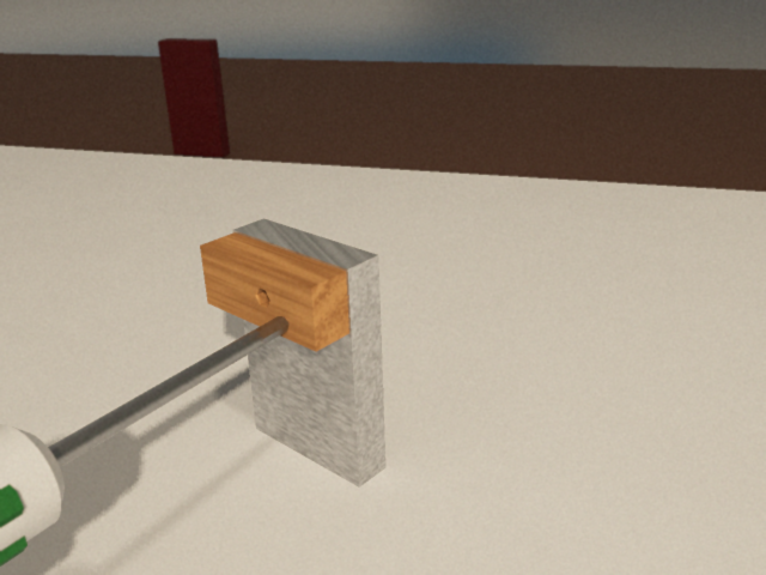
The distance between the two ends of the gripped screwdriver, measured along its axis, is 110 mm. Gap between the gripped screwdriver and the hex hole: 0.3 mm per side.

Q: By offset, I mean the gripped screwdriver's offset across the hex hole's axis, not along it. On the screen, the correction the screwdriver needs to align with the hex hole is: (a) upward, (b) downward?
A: (a) upward
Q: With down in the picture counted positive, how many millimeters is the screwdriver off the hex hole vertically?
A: 8 mm
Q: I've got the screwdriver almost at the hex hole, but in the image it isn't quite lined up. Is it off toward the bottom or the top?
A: bottom
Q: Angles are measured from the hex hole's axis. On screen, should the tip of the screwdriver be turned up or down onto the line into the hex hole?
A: down
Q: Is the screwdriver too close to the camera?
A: Yes.
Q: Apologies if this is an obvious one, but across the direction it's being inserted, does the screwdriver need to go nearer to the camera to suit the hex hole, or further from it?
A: further
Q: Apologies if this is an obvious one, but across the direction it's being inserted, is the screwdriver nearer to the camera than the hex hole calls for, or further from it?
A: nearer
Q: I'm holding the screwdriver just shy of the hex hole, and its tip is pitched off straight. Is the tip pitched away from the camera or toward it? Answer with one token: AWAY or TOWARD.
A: AWAY
